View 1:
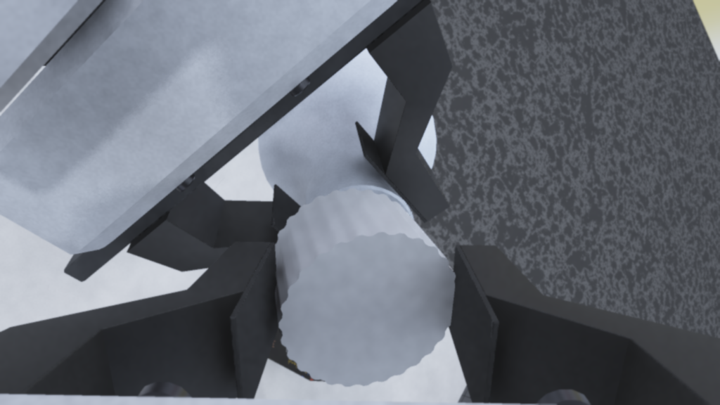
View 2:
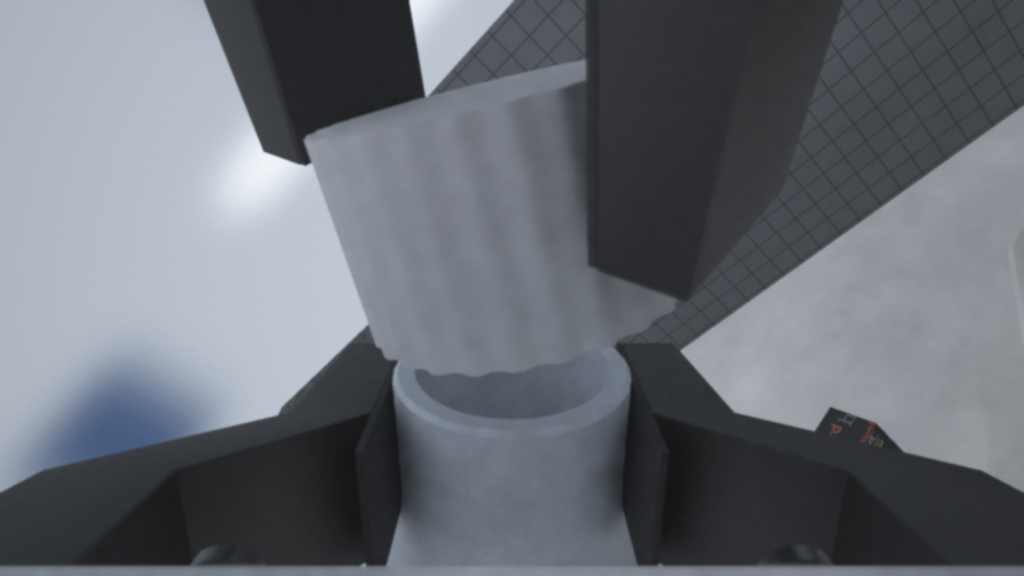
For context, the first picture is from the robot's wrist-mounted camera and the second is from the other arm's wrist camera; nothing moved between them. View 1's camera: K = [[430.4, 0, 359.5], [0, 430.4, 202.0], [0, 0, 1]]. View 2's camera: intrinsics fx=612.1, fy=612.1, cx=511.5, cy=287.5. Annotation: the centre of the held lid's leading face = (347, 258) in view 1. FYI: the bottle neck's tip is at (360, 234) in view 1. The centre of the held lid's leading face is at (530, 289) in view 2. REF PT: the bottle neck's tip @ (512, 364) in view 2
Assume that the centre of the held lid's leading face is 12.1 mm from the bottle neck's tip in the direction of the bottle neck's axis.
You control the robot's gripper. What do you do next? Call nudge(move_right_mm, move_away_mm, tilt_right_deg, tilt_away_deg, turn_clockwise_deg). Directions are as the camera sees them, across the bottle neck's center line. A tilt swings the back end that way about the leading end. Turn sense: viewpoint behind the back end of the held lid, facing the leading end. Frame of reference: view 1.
nudge(4.0, 2.1, -11, 7, 0)
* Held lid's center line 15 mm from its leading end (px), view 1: (363, 293)
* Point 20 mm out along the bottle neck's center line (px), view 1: (367, 284)
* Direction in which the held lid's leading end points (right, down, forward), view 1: [-0.25, -0.39, 0.89]
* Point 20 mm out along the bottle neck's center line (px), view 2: (512, 215)
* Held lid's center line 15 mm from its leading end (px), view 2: (501, 164)
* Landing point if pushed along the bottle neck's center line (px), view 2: (529, 379)
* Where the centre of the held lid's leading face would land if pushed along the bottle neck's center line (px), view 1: (344, 230)
